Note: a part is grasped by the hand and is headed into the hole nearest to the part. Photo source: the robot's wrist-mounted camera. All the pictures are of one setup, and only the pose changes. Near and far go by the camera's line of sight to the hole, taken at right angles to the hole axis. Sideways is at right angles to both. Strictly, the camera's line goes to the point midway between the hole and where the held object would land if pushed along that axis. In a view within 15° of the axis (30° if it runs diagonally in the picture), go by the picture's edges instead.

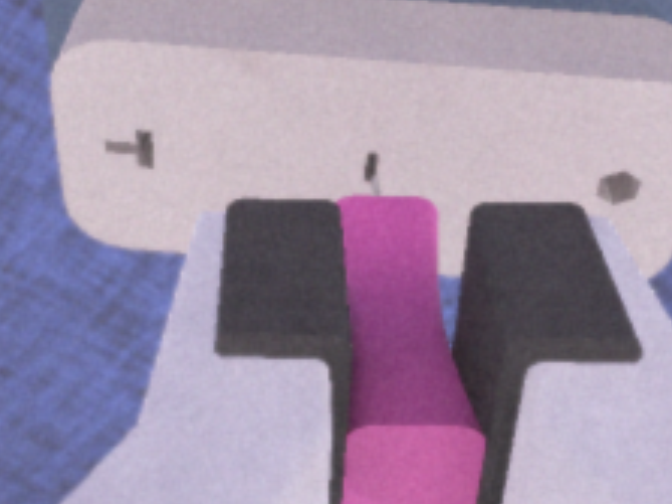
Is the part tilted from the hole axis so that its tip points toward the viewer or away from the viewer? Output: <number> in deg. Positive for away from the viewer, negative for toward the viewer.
8.1
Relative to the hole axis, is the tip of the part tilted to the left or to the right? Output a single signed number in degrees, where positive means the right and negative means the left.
-4.6
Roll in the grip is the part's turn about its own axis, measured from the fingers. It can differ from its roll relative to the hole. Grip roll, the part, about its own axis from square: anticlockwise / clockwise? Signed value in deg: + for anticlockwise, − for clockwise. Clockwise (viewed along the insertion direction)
0.0
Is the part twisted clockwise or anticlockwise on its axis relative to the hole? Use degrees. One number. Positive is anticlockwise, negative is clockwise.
1.8
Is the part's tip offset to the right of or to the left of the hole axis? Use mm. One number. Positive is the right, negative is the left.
0.4

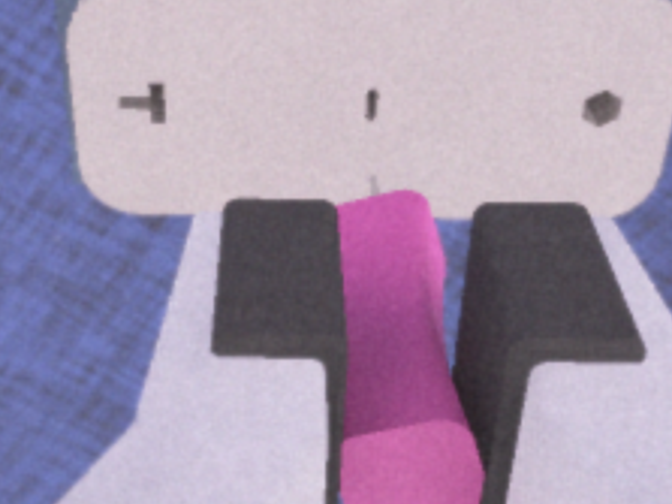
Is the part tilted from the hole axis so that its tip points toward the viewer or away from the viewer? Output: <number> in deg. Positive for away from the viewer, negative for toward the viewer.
-0.4
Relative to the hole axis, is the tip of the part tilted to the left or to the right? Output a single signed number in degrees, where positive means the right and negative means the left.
0.4
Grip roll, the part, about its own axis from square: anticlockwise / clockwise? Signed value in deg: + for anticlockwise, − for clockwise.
17.4
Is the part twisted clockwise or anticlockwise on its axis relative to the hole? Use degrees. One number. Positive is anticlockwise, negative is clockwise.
17.4
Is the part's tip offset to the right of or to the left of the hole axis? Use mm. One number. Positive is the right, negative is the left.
-0.6

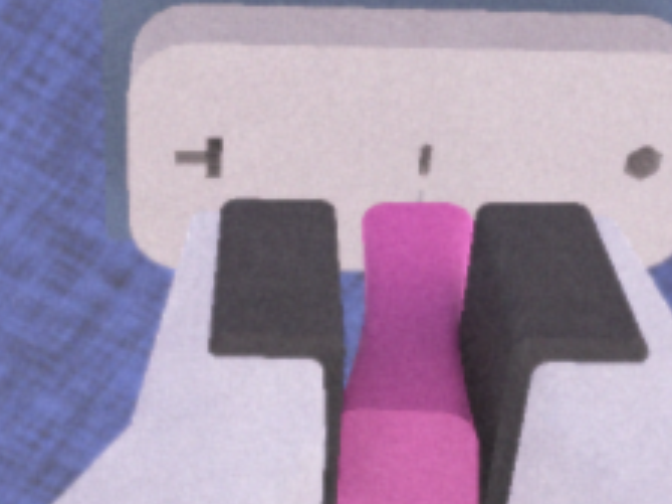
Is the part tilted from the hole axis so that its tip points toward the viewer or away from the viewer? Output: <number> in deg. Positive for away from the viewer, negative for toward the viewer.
5.6
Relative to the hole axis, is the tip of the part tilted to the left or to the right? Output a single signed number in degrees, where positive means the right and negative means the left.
12.1
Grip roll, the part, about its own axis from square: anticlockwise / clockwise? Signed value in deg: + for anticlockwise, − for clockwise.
5.8
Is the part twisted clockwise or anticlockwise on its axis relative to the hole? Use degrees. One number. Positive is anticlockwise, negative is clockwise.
8.5
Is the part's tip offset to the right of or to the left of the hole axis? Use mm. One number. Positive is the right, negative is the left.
-2.0

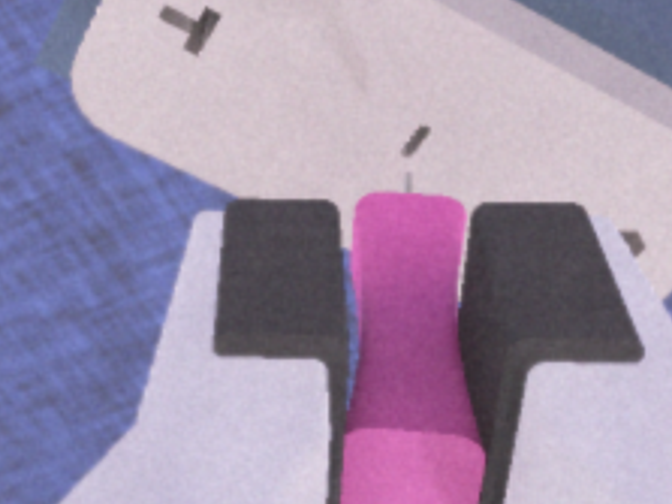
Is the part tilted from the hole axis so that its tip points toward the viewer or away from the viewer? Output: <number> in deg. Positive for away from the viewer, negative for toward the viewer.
-0.6
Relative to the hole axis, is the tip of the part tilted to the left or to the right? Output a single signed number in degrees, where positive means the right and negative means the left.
2.9
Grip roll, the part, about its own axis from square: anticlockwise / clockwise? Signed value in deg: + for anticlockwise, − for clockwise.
0.1
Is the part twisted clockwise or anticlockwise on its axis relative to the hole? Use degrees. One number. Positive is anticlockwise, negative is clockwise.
28.2
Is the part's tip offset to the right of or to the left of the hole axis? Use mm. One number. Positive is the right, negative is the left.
-1.2

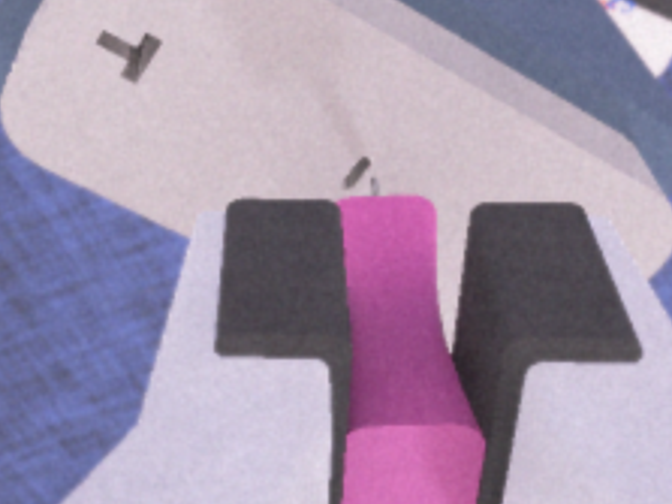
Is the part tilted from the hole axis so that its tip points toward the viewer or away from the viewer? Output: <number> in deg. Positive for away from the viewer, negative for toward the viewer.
-0.2
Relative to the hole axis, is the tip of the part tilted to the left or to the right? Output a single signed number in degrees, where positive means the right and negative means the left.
2.2
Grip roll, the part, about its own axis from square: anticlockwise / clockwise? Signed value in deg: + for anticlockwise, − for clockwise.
3.4
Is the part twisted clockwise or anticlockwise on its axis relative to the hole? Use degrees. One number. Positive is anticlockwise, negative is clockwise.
35.1
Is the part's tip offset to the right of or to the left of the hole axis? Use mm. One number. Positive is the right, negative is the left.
1.3
